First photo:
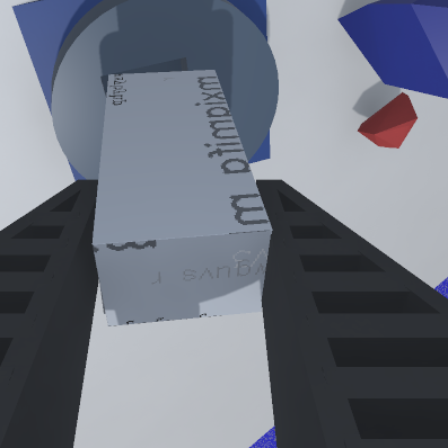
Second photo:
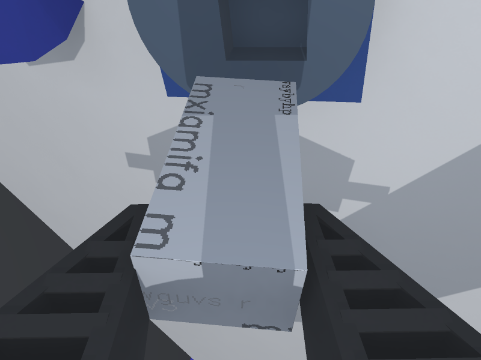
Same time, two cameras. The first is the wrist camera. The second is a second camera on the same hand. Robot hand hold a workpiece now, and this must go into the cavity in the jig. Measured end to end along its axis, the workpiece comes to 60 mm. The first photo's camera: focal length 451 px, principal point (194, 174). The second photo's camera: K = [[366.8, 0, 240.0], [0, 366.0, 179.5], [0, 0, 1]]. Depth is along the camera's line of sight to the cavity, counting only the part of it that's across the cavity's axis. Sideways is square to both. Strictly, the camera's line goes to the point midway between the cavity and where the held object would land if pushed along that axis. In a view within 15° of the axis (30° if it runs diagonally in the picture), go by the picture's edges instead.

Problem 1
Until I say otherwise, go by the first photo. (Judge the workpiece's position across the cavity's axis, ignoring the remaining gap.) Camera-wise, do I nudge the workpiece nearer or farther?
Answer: farther

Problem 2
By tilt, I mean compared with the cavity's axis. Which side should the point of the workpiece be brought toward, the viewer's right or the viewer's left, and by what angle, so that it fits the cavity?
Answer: The viewer's left, 8°

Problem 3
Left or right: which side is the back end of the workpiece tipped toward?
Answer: Left

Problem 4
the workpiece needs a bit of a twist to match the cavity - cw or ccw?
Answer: ccw
